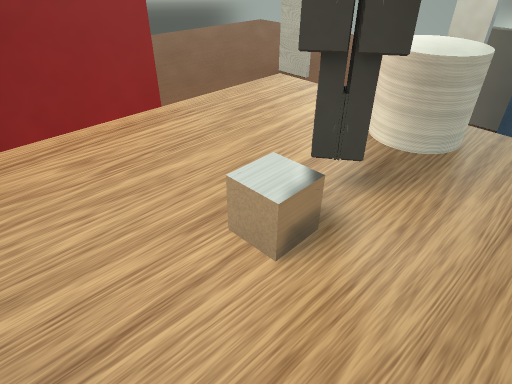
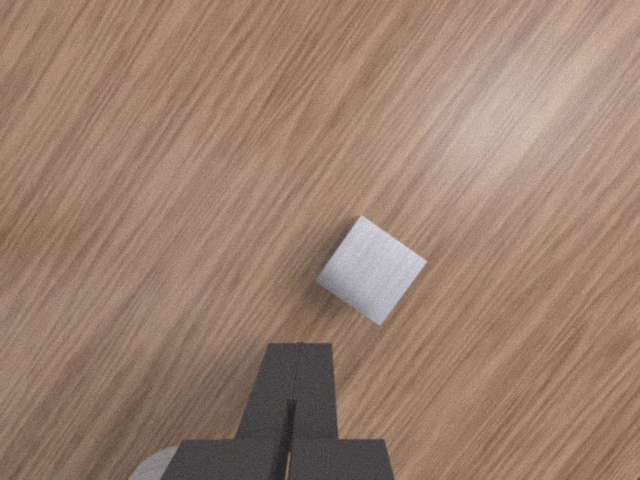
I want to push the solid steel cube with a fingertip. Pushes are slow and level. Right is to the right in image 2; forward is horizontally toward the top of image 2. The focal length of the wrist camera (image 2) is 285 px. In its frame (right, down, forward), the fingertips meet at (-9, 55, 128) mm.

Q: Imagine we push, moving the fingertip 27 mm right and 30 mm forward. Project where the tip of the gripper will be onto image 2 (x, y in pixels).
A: (360, 296)

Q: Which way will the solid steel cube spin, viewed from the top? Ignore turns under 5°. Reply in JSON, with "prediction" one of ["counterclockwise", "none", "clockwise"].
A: {"prediction": "counterclockwise"}

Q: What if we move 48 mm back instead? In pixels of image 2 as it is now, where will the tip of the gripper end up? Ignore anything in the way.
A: (301, 463)

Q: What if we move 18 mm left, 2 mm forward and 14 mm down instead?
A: (266, 344)

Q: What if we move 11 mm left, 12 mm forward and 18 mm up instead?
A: (267, 355)

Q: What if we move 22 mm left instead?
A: (252, 362)
